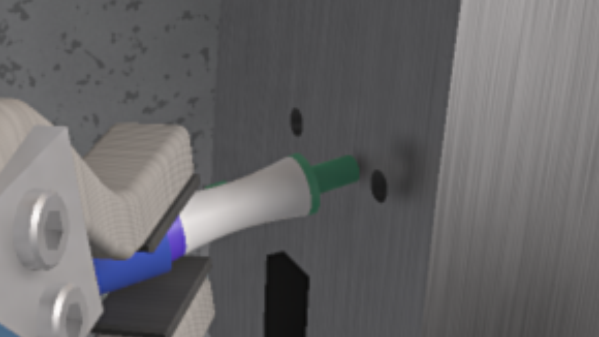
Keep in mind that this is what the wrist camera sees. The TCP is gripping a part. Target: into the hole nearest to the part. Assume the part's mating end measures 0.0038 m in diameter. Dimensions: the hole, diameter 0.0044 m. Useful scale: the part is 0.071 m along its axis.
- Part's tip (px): [352, 168]
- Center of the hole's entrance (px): [378, 186]
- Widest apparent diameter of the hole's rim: 34 px
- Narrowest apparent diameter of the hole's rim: 17 px
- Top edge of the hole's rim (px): [376, 169]
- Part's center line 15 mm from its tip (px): [251, 200]
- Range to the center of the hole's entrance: 14.3 cm
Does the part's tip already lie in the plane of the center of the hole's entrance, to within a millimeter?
Yes
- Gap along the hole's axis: 0 mm
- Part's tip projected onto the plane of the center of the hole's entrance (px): [355, 167]
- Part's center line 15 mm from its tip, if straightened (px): [249, 181]
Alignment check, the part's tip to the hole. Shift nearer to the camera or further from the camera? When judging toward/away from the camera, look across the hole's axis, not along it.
Nearer
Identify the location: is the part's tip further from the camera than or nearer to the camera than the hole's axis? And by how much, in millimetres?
6 mm further
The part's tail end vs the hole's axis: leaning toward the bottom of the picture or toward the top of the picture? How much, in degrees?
9° down
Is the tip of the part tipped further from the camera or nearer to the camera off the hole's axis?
Nearer
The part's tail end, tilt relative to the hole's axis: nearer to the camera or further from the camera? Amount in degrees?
2° further
